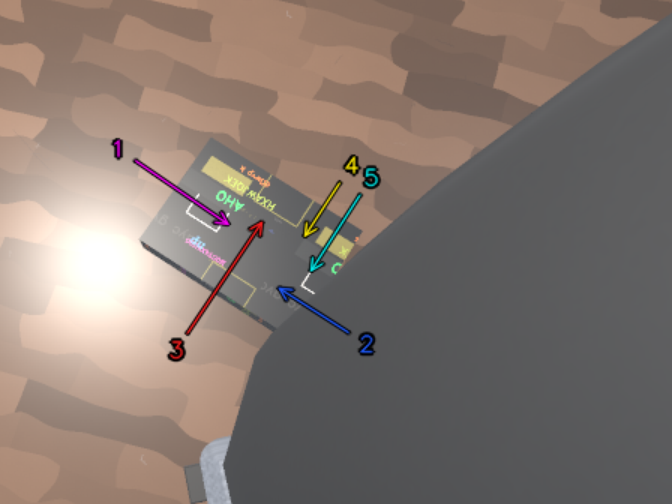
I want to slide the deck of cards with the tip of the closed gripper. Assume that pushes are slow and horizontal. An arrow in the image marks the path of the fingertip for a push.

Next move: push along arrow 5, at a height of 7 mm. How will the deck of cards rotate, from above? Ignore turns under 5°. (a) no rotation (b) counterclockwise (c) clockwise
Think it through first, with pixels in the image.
The push goes from (360, 194) to (311, 270).
In the image, it goes mostly down.
The center of mass is at (250, 239).
The push's line passes right of the center of mass.
Pushing down, right of the center of mass, turns it clockwise.
Answer: c
